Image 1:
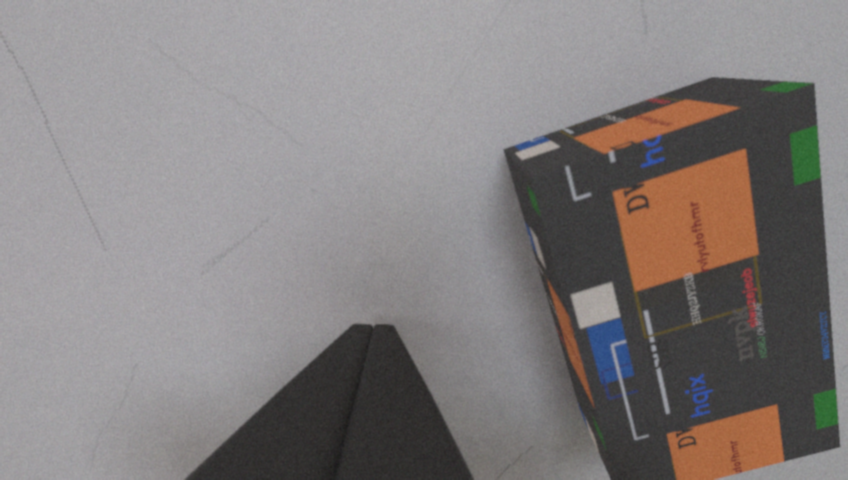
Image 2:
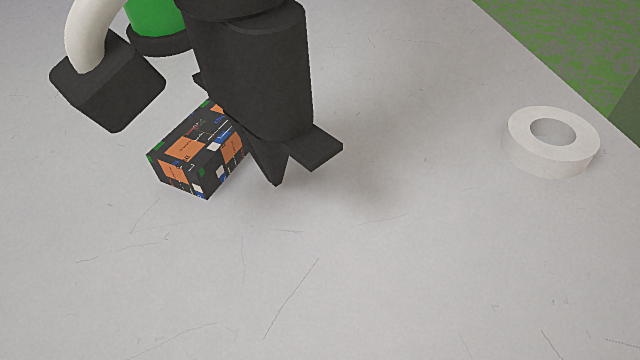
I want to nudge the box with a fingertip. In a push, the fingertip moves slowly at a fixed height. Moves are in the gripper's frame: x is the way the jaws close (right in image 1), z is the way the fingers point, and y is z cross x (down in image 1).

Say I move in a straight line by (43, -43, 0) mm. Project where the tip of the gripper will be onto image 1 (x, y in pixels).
(576, 158)

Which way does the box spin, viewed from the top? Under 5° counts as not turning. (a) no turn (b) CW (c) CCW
b
